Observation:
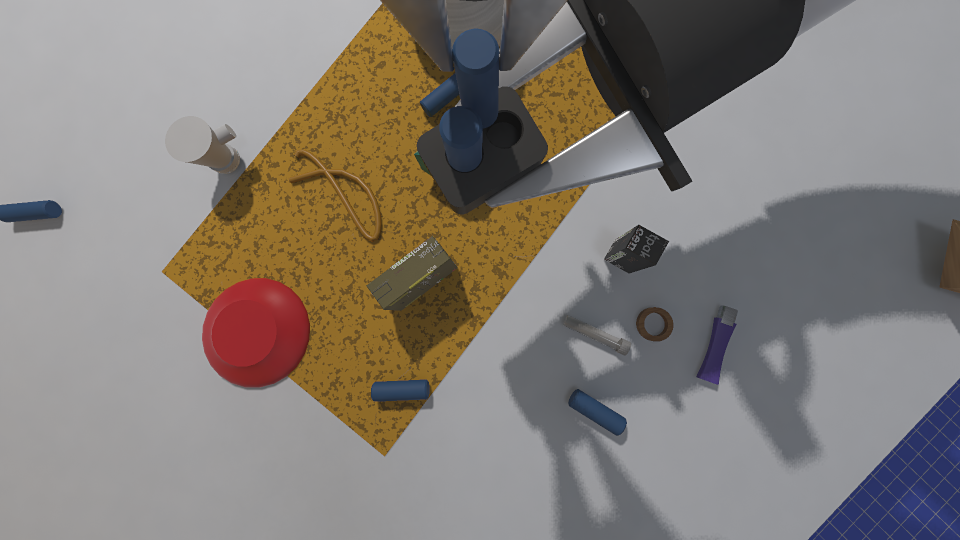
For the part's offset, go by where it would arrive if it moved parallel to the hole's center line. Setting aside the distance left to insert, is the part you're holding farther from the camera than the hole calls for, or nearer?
Farther
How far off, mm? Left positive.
11 mm
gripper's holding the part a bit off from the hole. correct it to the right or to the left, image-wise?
to the right
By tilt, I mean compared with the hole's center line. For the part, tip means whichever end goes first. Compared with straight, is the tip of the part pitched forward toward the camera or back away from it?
The tip is pitched forward toward the camera.
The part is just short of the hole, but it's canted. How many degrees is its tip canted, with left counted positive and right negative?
-2°
